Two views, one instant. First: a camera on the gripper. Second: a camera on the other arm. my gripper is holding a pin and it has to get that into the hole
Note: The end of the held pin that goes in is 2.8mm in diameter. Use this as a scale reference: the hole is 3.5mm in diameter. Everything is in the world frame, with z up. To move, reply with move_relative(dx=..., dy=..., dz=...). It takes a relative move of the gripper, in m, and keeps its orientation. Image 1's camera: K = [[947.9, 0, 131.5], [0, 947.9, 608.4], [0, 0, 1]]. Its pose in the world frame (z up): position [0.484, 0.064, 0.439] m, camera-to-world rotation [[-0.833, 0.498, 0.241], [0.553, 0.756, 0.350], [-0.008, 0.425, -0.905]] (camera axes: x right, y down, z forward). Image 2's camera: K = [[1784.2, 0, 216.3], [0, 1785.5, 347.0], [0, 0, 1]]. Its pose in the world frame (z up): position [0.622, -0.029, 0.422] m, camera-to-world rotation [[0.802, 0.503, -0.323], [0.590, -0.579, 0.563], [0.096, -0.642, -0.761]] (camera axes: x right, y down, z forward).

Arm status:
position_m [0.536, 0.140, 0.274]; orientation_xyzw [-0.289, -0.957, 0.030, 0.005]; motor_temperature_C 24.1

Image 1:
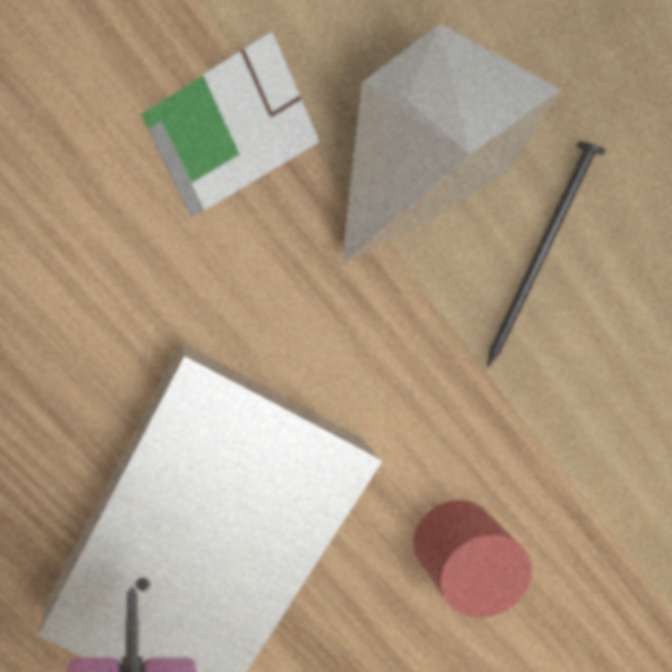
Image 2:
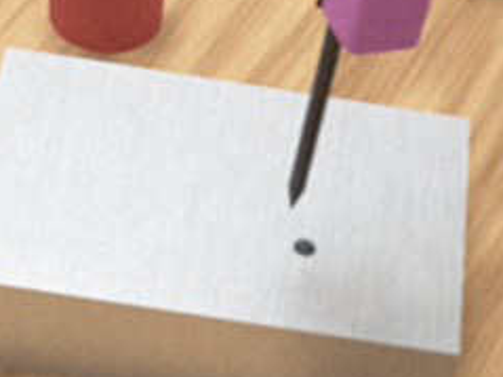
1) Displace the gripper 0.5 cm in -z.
move_relative(dx=0.000, dy=0.000, dz=-0.005)
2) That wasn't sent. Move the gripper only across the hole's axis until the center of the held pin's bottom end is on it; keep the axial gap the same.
move_relative(dx=0.001, dy=0.005, dz=0.000)
